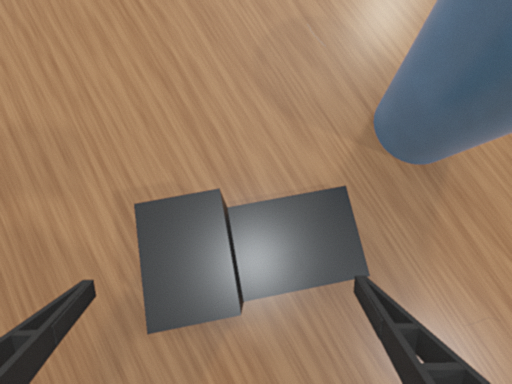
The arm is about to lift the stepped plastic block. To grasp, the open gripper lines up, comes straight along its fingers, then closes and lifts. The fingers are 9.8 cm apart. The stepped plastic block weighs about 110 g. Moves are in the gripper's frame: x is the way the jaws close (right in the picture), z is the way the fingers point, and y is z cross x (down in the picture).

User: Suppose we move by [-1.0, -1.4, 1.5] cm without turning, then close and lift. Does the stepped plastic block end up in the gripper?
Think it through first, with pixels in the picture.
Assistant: Open fingertips: [83, 237] and [320, 233]
Their height above the table: 3.9 cm
Way in: clear.
The fingers overlap it by 1.8 cm from their tips.
Width at the pads: 3.5 cm
Once gripped, the pads press on it about 10° from head-on.
Weight: about 110 g
Center of mass: [231, 252]
The pads can hold that.
Answer: Yes

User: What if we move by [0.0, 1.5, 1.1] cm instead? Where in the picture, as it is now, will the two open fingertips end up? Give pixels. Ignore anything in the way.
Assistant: [113, 303] and [342, 299]

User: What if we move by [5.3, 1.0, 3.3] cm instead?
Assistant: [239, 265] and [436, 262]

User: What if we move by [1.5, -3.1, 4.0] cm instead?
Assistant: [158, 182] and [364, 180]

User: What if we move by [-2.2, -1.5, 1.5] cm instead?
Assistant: [51, 236] and [291, 233]

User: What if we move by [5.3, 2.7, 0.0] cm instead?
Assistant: [238, 342] and [477, 338]
